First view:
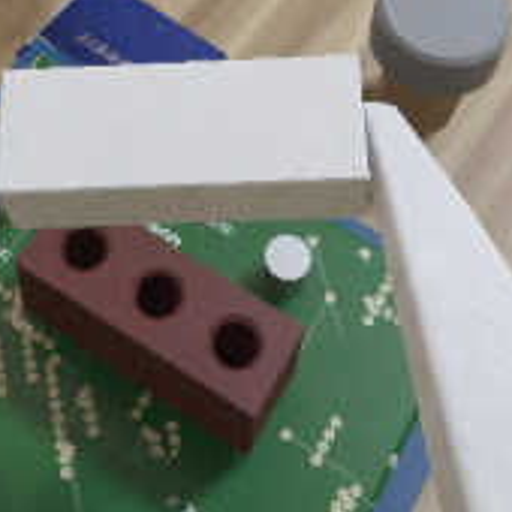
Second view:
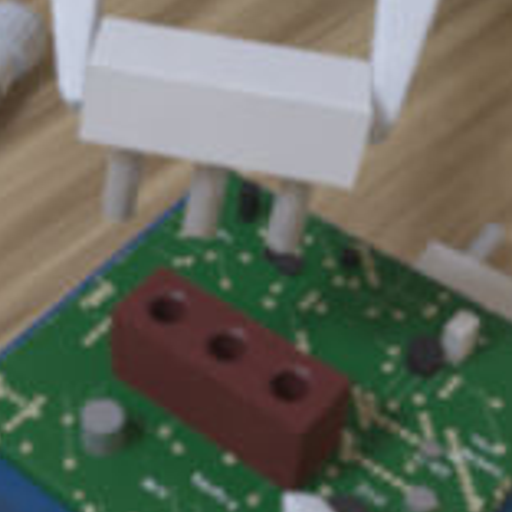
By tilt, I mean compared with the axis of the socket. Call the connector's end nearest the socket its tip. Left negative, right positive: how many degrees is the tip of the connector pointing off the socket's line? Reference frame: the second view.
-7°

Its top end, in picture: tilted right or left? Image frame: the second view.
right

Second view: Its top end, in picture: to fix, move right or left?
left

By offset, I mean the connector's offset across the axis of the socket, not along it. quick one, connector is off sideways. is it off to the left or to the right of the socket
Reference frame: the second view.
to the left

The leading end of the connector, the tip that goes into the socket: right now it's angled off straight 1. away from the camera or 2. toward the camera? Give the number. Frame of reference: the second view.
2

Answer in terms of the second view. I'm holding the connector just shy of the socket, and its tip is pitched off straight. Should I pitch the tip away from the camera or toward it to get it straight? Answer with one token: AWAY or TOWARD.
AWAY

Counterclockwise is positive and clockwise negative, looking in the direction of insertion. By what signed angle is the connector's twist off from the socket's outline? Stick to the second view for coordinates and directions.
+32°

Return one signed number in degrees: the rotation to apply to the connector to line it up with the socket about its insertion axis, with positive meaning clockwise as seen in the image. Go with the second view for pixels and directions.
32

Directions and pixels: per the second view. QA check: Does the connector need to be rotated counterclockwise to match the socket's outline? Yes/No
No
